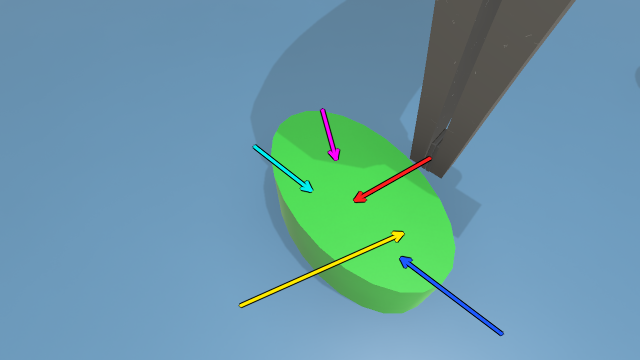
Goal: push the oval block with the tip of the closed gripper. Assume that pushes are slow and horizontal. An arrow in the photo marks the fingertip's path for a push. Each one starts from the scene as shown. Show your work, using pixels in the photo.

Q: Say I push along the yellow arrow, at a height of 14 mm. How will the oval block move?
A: Center of mass: (352, 207)
Path: (240, 305) to (402, 233)
Looking along the push, its line passes 20 mm right of the center of mass.
Pushing on the right turns it counterclockwise.
Answer: It slides, and turns counterclockwise by about 40° (seen from above).

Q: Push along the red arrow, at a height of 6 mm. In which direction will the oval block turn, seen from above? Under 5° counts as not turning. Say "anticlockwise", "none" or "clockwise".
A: Center of mass: (352, 207)
Path: (429, 158) to (355, 200)
Looking along the push, its line passes 7 mm right of the center of mass.
Pushing on the right turns it counterclockwise.
Answer: anticlockwise
